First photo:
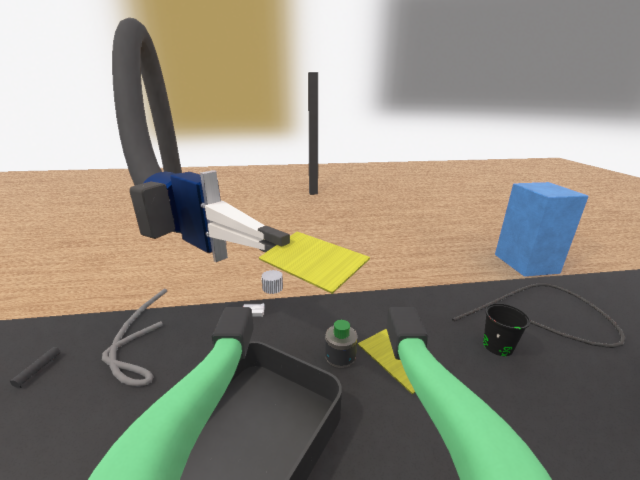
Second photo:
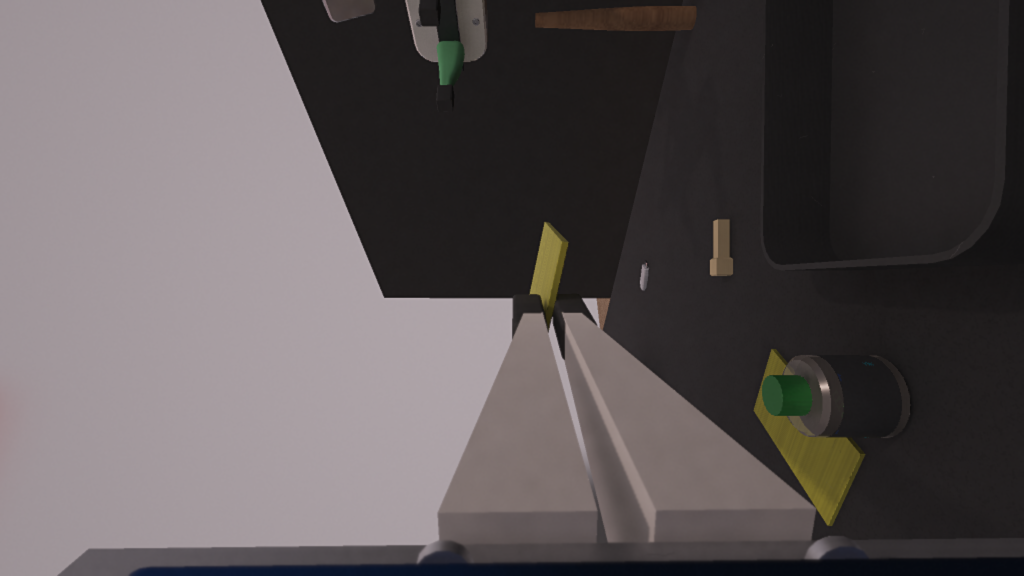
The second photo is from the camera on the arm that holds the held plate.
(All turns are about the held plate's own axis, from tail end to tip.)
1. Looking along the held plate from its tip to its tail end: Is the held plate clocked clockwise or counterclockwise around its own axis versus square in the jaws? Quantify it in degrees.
11.8 degrees counterclockwise
